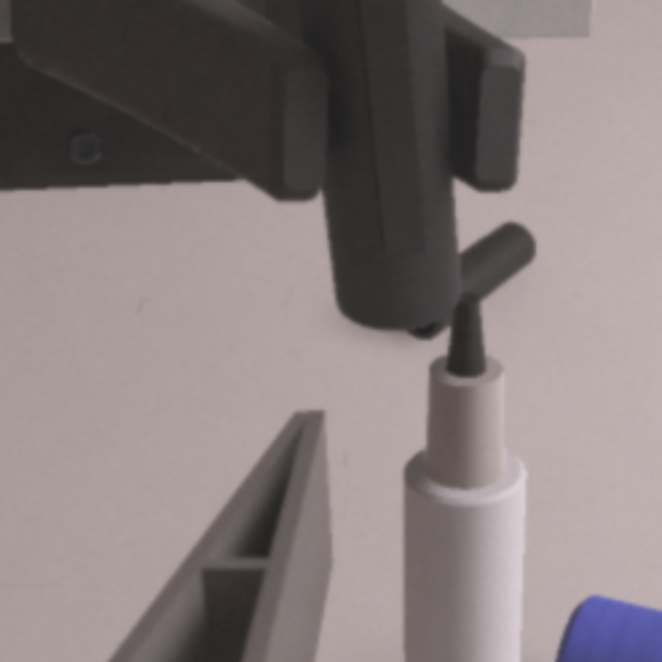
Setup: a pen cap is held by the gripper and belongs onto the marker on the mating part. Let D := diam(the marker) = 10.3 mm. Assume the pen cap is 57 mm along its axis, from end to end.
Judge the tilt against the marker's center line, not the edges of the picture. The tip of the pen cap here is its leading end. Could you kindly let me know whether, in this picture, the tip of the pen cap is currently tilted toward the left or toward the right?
The tip is tilted toward the right.

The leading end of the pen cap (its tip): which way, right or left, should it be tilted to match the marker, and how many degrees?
Left, 4°

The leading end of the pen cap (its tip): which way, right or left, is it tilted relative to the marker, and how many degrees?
Right, 4°

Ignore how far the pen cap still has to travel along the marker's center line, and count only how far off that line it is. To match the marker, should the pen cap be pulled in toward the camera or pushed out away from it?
Pushed out

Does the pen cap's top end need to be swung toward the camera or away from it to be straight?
The top end needs to be swung away from the camera.

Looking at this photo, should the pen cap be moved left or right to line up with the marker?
It should be moved right.

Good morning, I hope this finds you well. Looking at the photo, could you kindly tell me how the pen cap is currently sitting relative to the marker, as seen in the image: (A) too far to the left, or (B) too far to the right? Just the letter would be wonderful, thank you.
A
